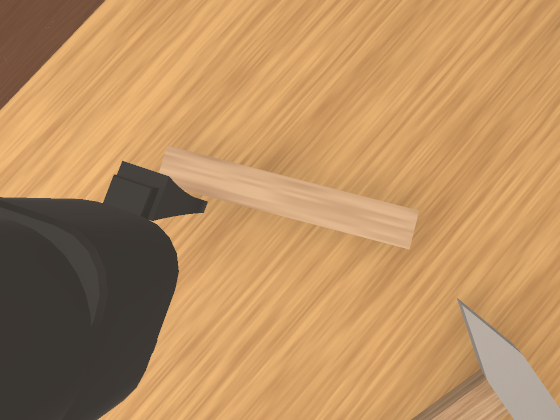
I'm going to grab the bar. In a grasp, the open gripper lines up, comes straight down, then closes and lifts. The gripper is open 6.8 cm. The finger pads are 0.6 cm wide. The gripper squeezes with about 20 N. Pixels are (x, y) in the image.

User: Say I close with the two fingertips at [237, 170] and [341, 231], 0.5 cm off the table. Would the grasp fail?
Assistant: Yes
